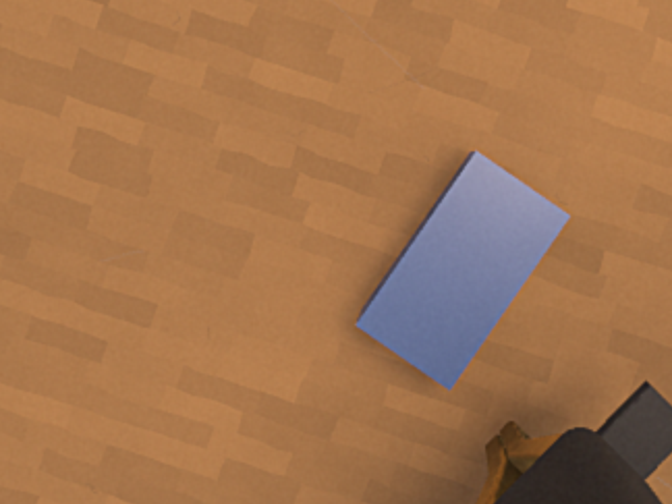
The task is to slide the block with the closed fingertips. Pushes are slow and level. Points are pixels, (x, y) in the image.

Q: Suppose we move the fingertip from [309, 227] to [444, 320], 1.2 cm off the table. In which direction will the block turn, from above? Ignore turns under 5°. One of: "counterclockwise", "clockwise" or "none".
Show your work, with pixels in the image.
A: In the image, it goes mostly right.
The center of mass is at [460, 265].
The push's line passes below the center of mass.
Pushing right, below the center of mass, turns it counterclockwise.
Answer: counterclockwise
